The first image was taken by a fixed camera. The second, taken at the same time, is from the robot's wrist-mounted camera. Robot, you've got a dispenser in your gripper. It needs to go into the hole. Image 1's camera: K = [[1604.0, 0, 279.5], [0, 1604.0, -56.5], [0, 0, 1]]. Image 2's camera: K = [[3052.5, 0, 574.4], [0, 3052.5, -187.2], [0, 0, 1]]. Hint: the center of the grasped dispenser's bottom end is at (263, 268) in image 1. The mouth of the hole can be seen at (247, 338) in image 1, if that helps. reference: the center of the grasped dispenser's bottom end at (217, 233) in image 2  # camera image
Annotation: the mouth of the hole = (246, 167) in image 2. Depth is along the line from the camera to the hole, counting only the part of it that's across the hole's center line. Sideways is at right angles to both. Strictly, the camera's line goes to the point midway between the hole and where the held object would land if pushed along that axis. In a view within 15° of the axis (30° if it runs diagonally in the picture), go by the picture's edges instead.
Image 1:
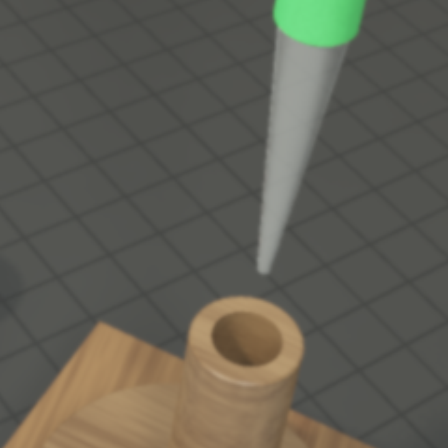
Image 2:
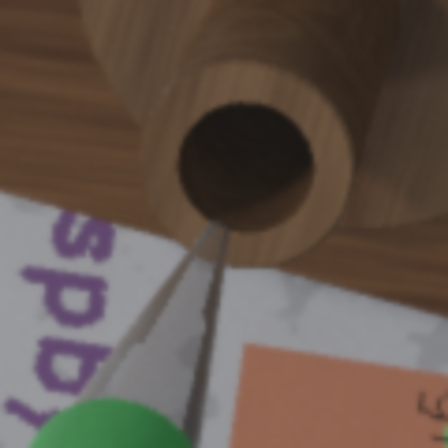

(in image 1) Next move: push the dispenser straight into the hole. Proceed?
Yes. It's lined up and straight, so push it straight in.
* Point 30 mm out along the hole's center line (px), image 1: (272, 218)
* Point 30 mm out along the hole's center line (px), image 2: (202, 275)
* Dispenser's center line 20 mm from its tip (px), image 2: (184, 312)
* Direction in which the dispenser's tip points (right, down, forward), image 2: [0.02, -0.20, 0.98]
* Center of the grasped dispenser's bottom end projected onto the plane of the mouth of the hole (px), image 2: (243, 170)
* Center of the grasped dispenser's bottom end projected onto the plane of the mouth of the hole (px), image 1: (248, 340)
